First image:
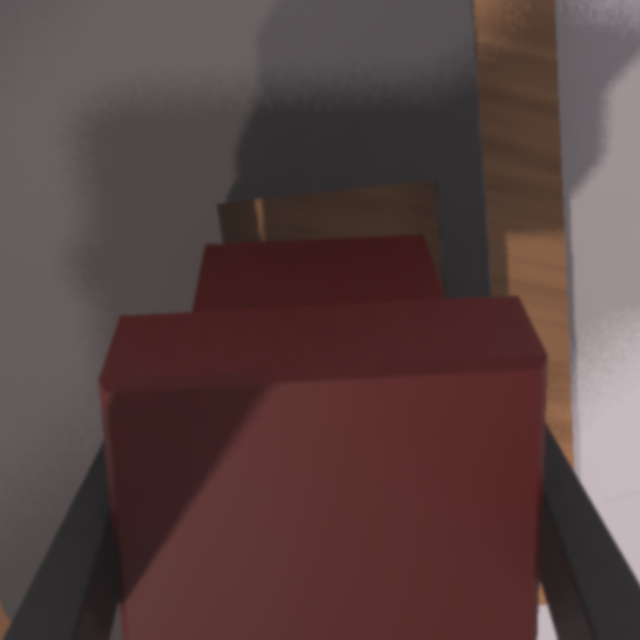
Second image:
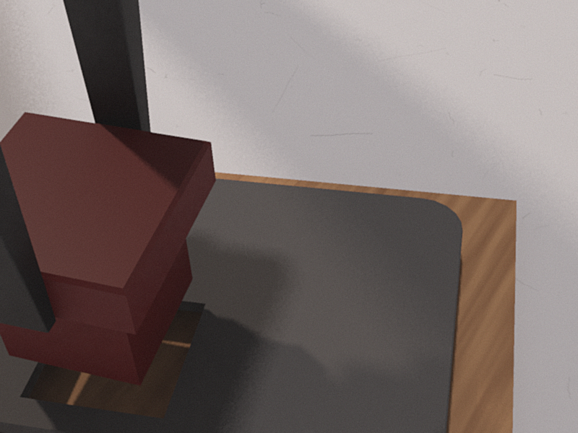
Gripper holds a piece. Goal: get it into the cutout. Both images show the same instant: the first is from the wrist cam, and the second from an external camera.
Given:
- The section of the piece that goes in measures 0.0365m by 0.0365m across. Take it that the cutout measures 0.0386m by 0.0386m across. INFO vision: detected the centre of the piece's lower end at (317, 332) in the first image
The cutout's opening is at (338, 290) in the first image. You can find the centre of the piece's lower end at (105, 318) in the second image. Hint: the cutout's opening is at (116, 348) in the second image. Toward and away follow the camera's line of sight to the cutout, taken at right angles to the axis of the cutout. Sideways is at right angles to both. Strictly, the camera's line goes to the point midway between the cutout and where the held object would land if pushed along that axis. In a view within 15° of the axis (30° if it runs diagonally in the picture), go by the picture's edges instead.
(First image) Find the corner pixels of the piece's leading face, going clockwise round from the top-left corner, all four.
(213, 246), (415, 237), (415, 413), (223, 424)

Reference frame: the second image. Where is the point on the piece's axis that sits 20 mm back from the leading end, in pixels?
(90, 267)

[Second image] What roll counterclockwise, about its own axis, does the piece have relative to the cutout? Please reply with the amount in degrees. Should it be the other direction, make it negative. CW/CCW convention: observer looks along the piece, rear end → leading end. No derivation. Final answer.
-5

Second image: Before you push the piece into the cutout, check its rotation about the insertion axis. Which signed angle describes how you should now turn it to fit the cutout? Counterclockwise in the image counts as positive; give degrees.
+5°

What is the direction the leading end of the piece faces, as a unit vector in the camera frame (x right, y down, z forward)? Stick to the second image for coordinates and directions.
[0.03, 0.72, 0.69]

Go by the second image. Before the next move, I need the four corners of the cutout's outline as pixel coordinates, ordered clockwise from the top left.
(76, 287), (205, 303), (163, 418), (19, 397)

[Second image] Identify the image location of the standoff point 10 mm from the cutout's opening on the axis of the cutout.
(109, 323)

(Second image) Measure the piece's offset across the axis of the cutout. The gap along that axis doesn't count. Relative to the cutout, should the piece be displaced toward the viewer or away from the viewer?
Toward the viewer

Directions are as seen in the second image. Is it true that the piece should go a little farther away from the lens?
No

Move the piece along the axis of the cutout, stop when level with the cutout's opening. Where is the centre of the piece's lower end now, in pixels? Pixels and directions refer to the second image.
(109, 334)

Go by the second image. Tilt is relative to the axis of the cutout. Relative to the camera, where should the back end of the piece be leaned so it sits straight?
Away from the camera

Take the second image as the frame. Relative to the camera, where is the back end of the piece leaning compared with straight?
Toward the camera

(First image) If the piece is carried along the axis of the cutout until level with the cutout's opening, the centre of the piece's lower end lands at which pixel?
(317, 310)

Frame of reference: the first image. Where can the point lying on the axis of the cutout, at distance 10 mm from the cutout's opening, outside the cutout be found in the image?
(340, 323)

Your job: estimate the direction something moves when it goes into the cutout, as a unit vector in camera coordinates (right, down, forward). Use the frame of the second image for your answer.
[0.05, 0.74, 0.67]

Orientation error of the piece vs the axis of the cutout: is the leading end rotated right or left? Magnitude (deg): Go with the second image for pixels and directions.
0°

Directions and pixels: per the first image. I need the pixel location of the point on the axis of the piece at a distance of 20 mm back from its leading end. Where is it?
(322, 411)
